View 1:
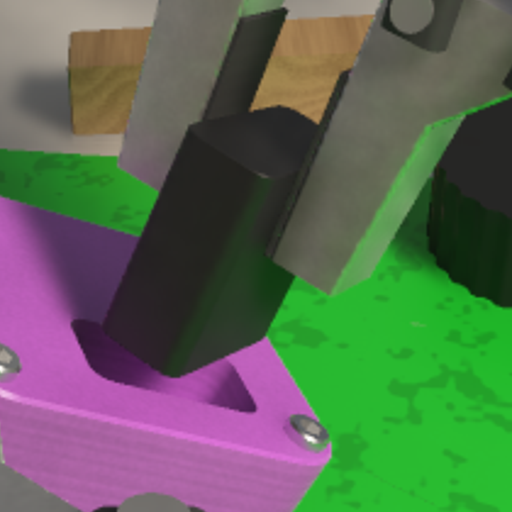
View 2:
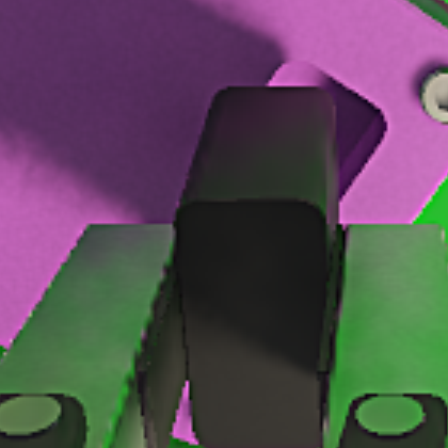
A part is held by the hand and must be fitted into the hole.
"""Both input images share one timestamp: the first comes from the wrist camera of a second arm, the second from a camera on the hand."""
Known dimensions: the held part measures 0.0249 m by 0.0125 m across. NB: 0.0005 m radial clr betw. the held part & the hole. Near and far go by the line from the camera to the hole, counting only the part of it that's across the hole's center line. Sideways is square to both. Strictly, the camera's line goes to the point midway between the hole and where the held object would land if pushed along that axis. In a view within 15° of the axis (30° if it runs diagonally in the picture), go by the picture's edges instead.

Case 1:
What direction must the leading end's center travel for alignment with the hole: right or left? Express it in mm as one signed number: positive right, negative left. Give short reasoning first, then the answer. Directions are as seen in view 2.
Leading end at (278, 200), hole at (278, 183)
Gap along the axis ≈ 5.6 mm
Pushed straight in, it lands at (278, 183)
Its miss has a component of 0.2 px left
Scale that way ≈ 9.33 px/mm
Offset = 0.2 / 9.33 = 0.0 mm
So: 0.0
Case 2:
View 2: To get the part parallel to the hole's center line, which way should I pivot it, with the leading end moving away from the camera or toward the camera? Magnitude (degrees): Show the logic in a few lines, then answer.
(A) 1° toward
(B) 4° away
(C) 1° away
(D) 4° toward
Leading end at (278, 200)
20 mm back along its center line: (263, 289)
If it were straight, that would be at (277, 274)
The difference has a component of 14.9 px away from the camera
At about 10.18 px/mm, that's 14.9 / 10.18 = 1.5 mm
Its rear end leans asin(1.5 / 20) = 4° that way, so its leading end points toward the camera
So: B
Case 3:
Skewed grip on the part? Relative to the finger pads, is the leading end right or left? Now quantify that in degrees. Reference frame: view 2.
left, 2°
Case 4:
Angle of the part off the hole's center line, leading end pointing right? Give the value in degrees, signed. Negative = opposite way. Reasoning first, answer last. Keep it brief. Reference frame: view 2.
Leading end at (278, 200)
20 mm back along its center line: (263, 289)
If it were straight, that would be at (277, 274)
The difference has a component of 13.6 px left
At about 11.13 px/mm, that's 13.6 / 11.13 = 1.2 mm
Its rear end leans asin(1.2 / 20) = 3° that way, so its leading end points right
So: 3
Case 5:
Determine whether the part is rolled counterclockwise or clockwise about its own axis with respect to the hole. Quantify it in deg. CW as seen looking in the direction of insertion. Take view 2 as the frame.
counterclockwise, 35°
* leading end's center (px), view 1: (184, 332)
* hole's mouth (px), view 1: (164, 366)
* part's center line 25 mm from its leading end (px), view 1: (266, 162)
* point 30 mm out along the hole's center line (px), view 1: (281, 172)
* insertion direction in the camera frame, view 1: [-0.41, 0.76, 0.50]
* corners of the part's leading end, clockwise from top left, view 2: (208, 85), (335, 85), (341, 305), (225, 306)
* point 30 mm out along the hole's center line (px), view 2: (277, 293)
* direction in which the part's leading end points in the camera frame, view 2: [-0.04, -0.48, 0.88]
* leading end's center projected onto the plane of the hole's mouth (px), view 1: (164, 366)
